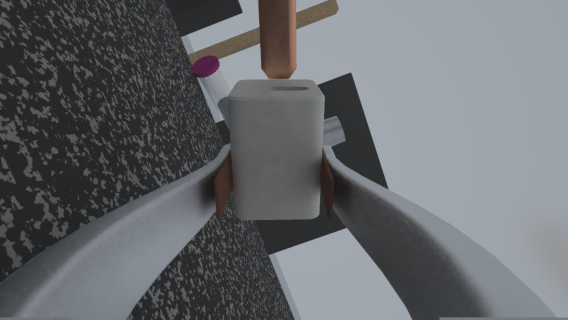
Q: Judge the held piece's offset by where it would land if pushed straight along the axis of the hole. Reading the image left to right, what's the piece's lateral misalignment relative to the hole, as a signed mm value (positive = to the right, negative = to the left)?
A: -3.3 mm

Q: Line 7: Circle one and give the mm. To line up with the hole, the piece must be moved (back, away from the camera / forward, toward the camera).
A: Forward, toward the camera, 6.4 mm
